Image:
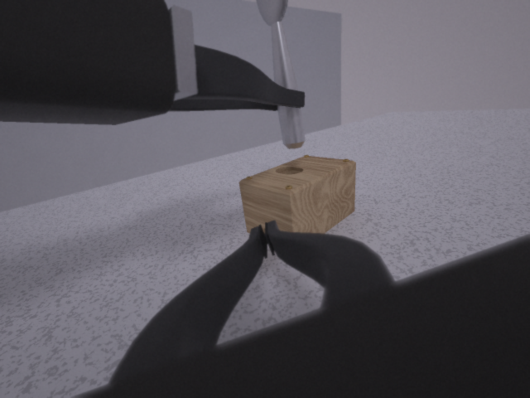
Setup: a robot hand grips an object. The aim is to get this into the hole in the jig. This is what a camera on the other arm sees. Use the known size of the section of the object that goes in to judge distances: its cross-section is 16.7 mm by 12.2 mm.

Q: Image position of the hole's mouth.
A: (289, 170)
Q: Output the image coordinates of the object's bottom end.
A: (294, 147)
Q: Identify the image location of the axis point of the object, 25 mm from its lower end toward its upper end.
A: (289, 110)
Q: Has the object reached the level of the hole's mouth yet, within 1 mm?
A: no
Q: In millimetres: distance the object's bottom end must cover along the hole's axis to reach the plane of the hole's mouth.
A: 17 mm
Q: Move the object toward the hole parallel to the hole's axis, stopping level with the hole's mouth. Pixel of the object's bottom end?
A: (296, 171)
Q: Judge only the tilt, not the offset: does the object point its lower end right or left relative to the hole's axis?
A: right
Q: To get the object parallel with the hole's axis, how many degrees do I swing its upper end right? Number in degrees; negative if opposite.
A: 4.5
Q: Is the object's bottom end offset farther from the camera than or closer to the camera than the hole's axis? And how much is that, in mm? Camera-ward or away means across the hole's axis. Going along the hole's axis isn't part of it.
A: Unclear from this view: somewhere between 13 mm closer and 2 mm closer. A closer look or another angle would help.
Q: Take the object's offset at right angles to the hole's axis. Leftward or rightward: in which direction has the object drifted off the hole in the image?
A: Rightward
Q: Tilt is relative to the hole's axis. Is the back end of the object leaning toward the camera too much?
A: No
